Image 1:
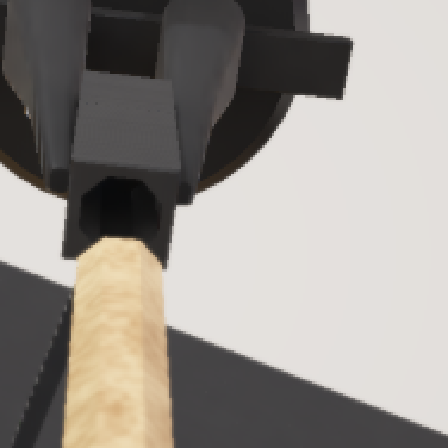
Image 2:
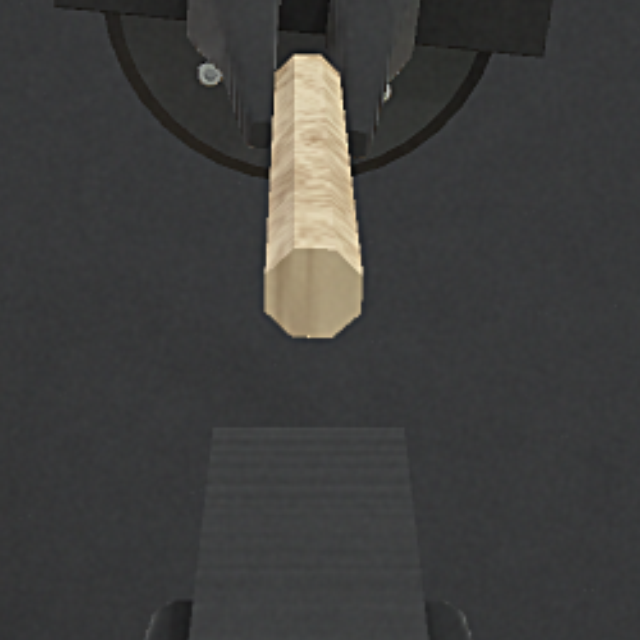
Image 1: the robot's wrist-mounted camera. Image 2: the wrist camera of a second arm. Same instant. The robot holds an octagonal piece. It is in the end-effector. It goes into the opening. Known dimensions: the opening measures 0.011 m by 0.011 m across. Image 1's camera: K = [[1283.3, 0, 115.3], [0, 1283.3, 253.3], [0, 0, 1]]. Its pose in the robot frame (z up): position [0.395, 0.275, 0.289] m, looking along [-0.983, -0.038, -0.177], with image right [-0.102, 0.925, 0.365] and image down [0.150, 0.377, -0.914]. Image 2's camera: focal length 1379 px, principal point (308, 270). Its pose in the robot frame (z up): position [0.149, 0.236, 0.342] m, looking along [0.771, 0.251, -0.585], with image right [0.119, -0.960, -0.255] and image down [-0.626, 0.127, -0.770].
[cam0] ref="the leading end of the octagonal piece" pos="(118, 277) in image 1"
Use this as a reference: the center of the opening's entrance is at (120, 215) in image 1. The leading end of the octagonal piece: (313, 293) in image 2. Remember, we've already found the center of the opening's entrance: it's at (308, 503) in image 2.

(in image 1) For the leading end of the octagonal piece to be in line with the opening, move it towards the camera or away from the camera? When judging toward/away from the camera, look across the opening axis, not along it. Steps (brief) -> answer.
Image 1: leading end at (118, 277), opening at (120, 215)
Image 2: leading end at (313, 293), opening at (308, 503)
Let g be the gap along the axis, d the offset away from image 1's camera, and s the offset to the right in image 1
s ≈ -0.1 mm
In image 1 it looks 6.9 mm out along the axis: 0.36 g + 0.93 d = 6.9
In image 2 it looks 20.3 mm out along the axis: 0.58 g - 0.81 d + 0.08 s = 20.3
Solving: g = 29.5 mm, d = -4.0 mm
=> Away
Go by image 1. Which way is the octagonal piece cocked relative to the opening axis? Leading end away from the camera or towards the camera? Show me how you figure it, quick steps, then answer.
If it were straight, the octagonal piece would be seen about 24° from end-on
It's seen about 27° from end-on
Its rear end leans 27 - 24 = 3° away from the camera, so its leading end points towards the camera
=> Towards
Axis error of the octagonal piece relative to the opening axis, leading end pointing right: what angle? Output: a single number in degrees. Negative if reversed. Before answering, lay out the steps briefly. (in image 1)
Leading end at (118, 277)
30 mm back along its center line: (116, 422)
If it were straight, that would be at (115, 407)
The difference has a component of 1.3 px right
At about 10.88 px/mm, that's 1.3 / 10.88 = 0.1 mm
Its rear end leans asin(0.1 / 30) = 0° that way
=> 0
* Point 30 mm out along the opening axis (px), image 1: (118, 309)
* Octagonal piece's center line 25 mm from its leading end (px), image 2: (310, 205)
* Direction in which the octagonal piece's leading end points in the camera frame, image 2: [0.01, 0.39, -0.92]
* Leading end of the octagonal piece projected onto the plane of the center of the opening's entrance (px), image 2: (314, 462)
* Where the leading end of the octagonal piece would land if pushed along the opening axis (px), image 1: (120, 188)
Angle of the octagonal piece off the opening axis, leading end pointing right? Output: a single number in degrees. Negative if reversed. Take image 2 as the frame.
1
